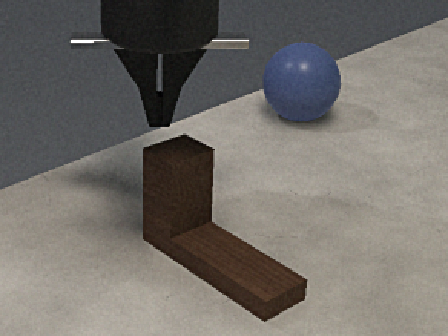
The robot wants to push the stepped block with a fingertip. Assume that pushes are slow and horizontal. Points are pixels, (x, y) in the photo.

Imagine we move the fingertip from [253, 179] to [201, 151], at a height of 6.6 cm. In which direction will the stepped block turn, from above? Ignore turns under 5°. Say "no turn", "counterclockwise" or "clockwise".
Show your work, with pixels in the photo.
In the photo, it goes mostly left.
The center of mass is at [199, 223]. Projected to the push's height, it's at [201, 169].
The push's line passes above the center of mass.
Pushing left, above the center of mass, turns it counterclockwise.
Answer: counterclockwise
